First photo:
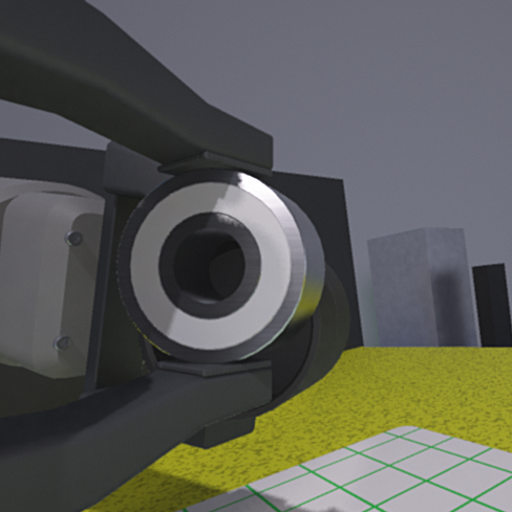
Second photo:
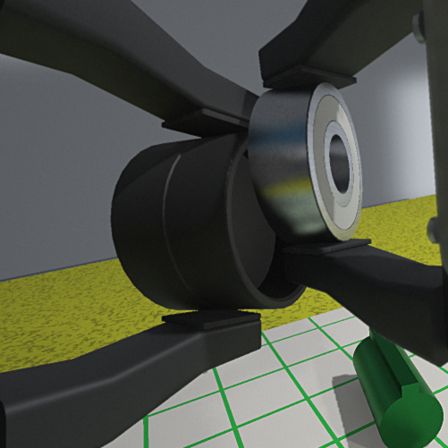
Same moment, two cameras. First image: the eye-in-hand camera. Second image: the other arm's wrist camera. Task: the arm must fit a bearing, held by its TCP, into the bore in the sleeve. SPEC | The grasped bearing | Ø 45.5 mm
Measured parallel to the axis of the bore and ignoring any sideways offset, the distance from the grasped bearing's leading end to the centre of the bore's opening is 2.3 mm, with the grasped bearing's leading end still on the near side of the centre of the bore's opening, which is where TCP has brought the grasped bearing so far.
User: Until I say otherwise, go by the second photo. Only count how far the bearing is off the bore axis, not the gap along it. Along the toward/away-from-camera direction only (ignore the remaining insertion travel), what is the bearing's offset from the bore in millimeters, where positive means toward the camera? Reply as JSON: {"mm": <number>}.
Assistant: {"mm": -5.3}
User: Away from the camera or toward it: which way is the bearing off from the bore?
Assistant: away
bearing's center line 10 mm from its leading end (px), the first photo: (221, 267)
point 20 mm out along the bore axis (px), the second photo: (346, 215)
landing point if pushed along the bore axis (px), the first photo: (244, 270)
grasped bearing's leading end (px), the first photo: (240, 269)
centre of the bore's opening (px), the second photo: (282, 220)
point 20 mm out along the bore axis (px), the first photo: (181, 330)
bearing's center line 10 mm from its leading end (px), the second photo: (322, 166)
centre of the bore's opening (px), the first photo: (226, 325)
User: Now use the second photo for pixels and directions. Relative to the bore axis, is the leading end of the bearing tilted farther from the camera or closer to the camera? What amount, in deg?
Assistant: 1 degree closer
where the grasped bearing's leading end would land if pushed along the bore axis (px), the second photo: (284, 170)
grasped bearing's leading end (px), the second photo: (291, 169)
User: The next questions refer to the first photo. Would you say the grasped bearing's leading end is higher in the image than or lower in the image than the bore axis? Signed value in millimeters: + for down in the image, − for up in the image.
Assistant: -14.7
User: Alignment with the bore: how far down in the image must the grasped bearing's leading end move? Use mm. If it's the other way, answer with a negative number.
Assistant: 14.7
